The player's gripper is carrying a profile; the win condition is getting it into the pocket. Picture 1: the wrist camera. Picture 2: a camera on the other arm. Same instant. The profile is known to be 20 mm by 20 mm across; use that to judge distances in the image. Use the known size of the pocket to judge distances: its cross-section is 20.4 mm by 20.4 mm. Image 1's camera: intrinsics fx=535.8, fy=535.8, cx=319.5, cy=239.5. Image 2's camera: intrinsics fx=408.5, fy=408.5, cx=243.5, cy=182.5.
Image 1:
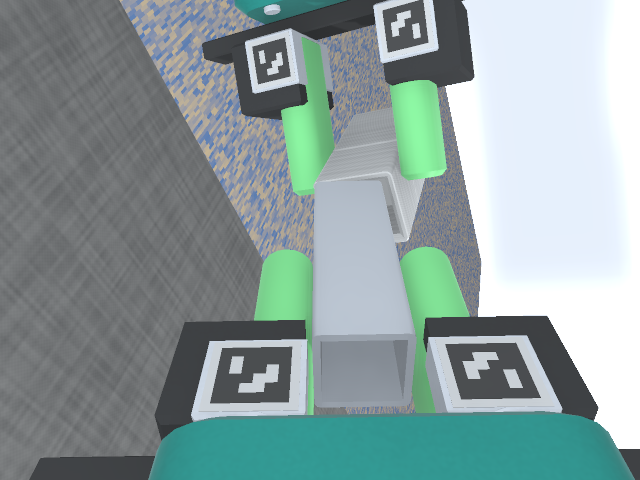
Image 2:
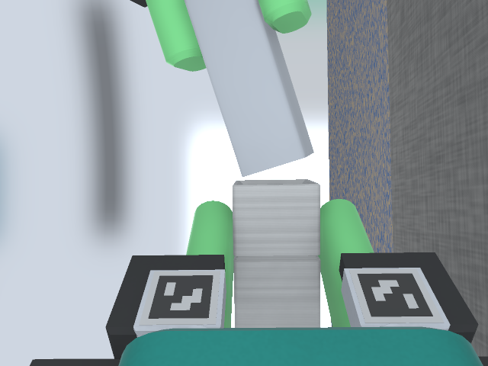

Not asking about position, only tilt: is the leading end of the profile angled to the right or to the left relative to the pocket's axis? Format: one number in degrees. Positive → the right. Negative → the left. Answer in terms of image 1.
-14

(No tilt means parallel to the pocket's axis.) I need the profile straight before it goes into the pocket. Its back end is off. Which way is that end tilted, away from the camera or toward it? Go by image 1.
Toward the camera.

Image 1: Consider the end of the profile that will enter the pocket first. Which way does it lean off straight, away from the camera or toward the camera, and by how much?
Away from the camera, 10°

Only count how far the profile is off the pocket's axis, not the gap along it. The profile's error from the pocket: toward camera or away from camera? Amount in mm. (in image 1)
Toward camera, 2.8 mm.

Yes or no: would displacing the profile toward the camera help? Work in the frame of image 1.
No

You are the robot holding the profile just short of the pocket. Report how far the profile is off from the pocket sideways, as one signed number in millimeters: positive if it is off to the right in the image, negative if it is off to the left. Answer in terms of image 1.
-4.0 mm

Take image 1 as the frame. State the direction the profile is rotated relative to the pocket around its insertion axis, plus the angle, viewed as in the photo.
clockwise, 16°

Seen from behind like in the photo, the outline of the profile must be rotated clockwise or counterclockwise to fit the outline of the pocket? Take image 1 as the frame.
counterclockwise
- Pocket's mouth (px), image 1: (361, 212)
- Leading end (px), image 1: (348, 210)
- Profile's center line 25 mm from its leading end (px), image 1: (352, 255)
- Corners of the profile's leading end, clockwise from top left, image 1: (314, 181), (382, 180), (379, 237), (316, 239)
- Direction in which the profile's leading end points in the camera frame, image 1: [0.00, -0.53, 0.85]
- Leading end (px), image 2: (279, 164)
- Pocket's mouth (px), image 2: (274, 181)
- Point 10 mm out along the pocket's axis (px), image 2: (273, 150)
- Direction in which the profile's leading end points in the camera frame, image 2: [0.31, 0.95, 0.05]
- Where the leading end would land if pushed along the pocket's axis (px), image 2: (279, 182)
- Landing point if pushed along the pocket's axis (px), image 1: (352, 200)
